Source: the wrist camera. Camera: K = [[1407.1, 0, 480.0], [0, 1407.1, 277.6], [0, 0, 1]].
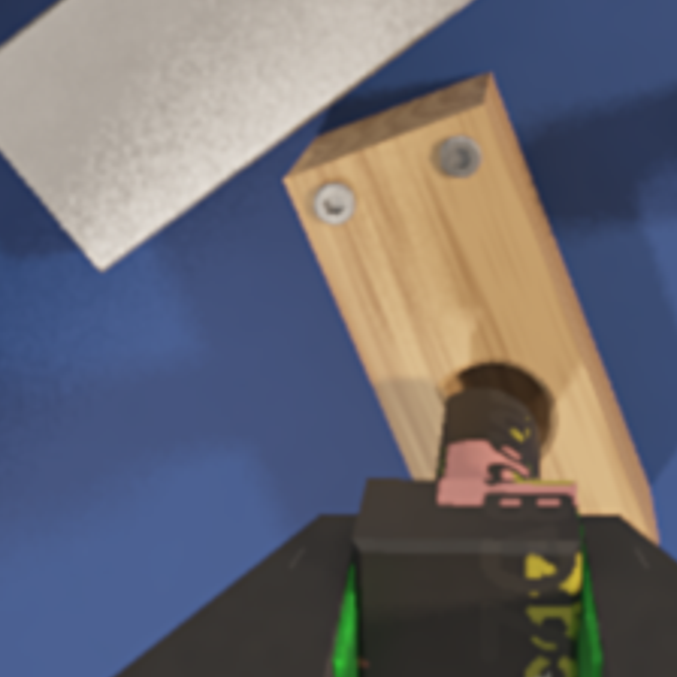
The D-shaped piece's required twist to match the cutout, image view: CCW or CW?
CCW
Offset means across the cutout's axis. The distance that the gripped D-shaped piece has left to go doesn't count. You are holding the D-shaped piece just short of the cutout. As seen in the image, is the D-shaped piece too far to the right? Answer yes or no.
No
